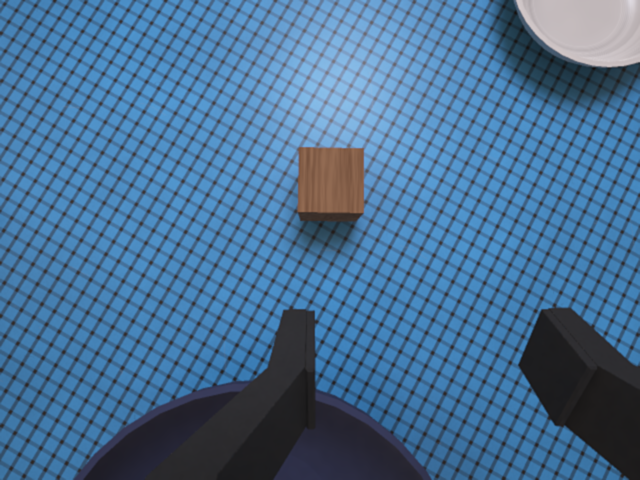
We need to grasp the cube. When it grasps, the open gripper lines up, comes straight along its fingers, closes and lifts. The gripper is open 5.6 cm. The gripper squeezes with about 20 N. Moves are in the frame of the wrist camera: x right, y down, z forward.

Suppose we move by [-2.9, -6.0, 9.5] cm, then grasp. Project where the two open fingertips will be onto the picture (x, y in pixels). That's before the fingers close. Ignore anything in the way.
[263, 175] and [369, 175]

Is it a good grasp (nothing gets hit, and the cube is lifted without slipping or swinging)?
Yes
